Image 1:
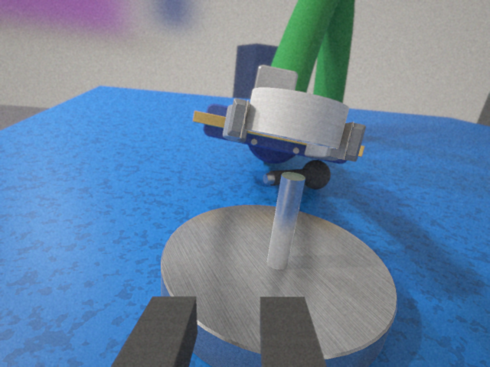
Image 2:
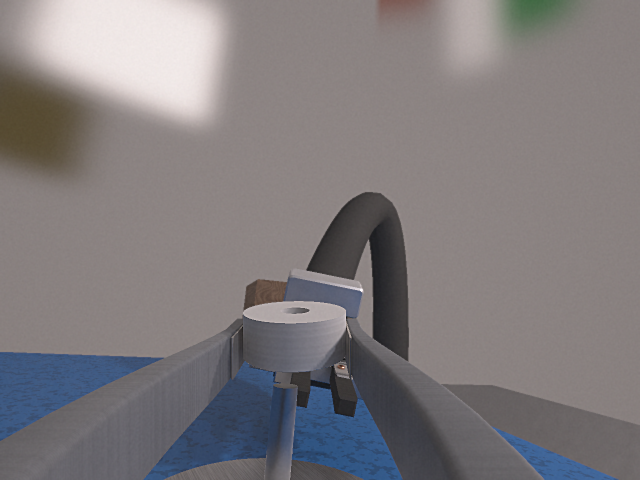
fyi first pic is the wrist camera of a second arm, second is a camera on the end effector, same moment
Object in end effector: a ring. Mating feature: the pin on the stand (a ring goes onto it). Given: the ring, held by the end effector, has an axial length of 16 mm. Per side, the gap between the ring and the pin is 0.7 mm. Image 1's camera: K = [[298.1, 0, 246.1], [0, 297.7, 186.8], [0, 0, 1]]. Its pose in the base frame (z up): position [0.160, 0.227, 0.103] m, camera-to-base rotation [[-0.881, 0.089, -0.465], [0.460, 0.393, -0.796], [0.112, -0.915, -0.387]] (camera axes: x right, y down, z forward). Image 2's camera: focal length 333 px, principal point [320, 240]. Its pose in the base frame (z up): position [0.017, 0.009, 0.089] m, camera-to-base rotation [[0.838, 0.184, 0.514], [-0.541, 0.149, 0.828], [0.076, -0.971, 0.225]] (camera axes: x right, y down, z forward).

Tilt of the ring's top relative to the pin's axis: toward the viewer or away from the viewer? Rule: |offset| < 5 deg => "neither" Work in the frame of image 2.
Toward
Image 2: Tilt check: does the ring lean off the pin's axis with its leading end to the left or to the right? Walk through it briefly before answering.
Leading end at [295, 352]
10 mm back along its center line: [295, 326]
If it were straight, that would be at [297, 326]
The difference has a component of 2.3 px to the left
At about 2.55 px/mm, that's 2.3 / 2.55 = 0.9 mm
Its top leans asin(0.9 / 10) = 5° that way, so its leading end points to the right
Answer: Right
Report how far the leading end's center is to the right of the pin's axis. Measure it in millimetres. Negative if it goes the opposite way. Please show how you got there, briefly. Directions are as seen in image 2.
Leading end at [295, 352], pin at [285, 385]
Gap along the axis ≈ 13.7 mm
Pushed straight on, it lands at [291, 390]
Its miss has a component of 6.5 px to the right
Scale that way ≈ 2.57 px/mm
Offset = 6.5 / 2.57 = 2.5 mm
Answer: 2.5
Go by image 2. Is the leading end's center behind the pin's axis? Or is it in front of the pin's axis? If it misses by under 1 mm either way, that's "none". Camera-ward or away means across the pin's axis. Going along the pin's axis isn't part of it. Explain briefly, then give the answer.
Image 2: leading end at [295, 352], pin at [285, 385]
Image 1: leading end at [290, 139], pin at [293, 176]
Let g be the gap along the axis, d the offset away from image 2's camera, and s the offset to the right in image 2
s ≈ 2.5 mm
In image 2 it looks 12.0 mm out along the axis: 0.98 g + 0.19 d = 12.0
In image 1 it looks 15.1 mm out along the axis: 0.94 g - 0.33 d - 0.06 s = 15.1
Solving: g = 13.7 mm, d = -7.3 mm
Answer: In front
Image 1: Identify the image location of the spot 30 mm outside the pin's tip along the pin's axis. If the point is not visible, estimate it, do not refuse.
[307, 102]
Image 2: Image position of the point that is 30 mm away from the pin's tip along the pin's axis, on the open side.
[292, 309]
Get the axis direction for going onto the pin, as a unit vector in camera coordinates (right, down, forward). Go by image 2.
[-0.08, 0.97, -0.22]
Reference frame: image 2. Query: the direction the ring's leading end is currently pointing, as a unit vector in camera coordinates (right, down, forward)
[0.00, 1.00, 0.00]
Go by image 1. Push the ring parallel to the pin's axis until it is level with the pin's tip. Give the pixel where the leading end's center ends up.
[285, 169]
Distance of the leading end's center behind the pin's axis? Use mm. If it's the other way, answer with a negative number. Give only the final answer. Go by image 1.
6.8
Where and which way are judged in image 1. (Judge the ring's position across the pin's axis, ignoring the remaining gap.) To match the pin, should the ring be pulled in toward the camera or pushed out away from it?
Pulled in
